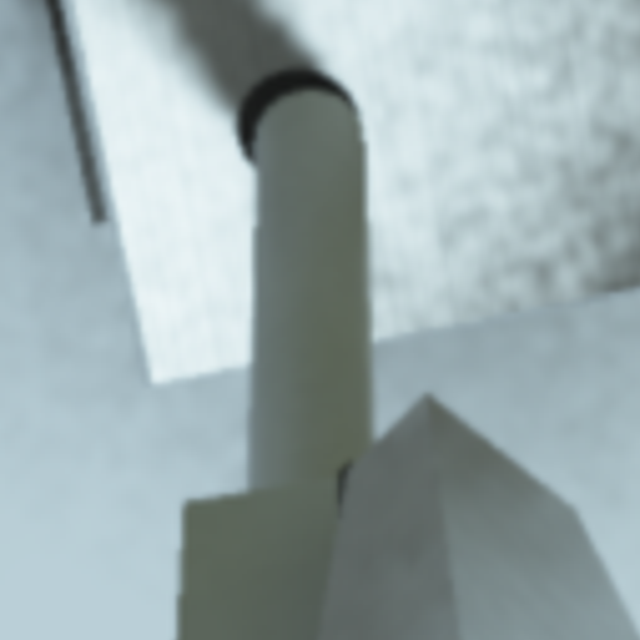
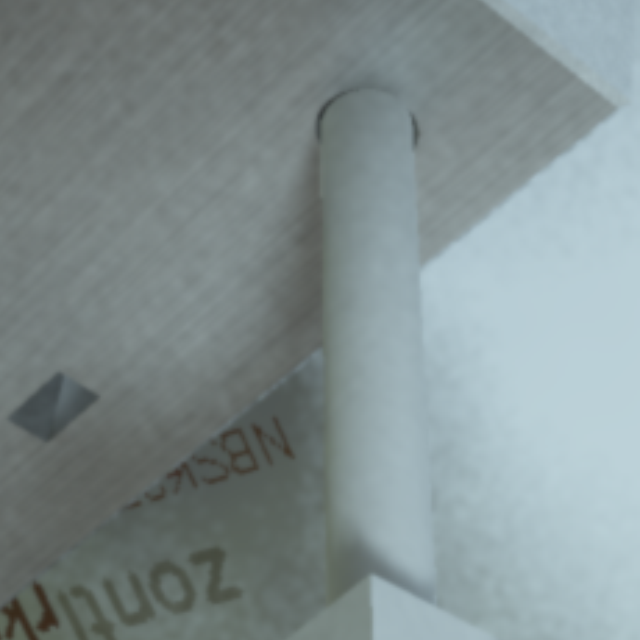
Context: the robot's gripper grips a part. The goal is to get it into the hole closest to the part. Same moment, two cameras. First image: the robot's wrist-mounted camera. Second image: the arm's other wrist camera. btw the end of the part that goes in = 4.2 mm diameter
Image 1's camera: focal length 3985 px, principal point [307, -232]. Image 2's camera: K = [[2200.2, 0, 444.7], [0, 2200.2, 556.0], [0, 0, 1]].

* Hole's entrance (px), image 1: [298, 127]
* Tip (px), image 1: [311, 141]
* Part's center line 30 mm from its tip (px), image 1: [311, 569]
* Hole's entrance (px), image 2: [366, 131]
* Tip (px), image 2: [367, 125]
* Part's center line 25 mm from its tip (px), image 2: [379, 541]
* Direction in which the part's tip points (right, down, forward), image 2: [-0.04, -0.77, 0.64]
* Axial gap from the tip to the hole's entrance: 0.4 mm
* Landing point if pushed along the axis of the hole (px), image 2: [367, 120]
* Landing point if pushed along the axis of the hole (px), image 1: [310, 138]
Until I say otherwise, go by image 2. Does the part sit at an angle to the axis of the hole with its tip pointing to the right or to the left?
Left
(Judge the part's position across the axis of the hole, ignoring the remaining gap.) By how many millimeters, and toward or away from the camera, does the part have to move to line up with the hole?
0.6 mm away from the camera.
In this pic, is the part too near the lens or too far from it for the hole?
Too near
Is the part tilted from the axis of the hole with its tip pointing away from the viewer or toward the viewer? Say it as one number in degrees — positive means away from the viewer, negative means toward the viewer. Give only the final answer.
1
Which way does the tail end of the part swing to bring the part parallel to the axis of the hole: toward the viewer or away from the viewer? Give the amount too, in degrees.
Away, 1°
